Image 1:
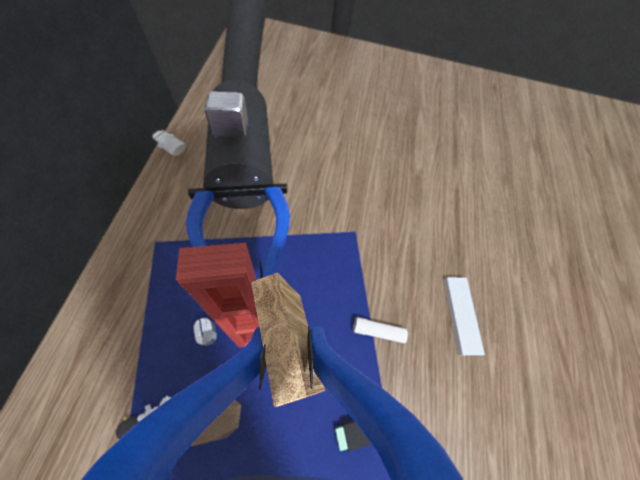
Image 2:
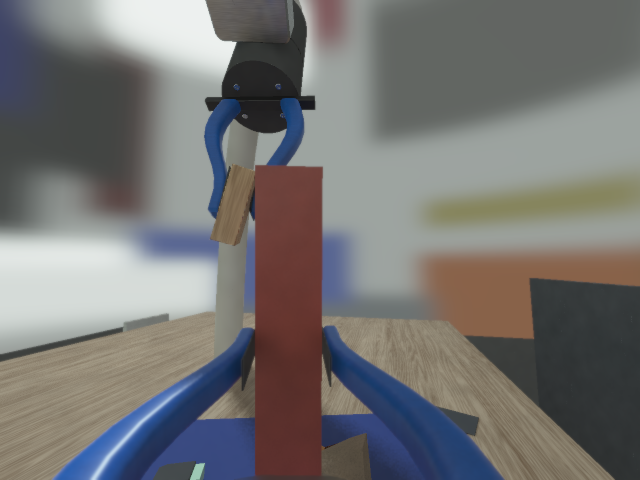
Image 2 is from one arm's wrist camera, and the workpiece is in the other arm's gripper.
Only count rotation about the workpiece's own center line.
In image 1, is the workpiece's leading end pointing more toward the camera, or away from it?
away
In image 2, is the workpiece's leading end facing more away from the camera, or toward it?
toward
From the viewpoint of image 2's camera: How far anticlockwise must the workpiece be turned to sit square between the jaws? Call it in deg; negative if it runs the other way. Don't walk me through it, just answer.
16
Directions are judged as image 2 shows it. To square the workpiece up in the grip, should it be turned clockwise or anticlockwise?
anticlockwise
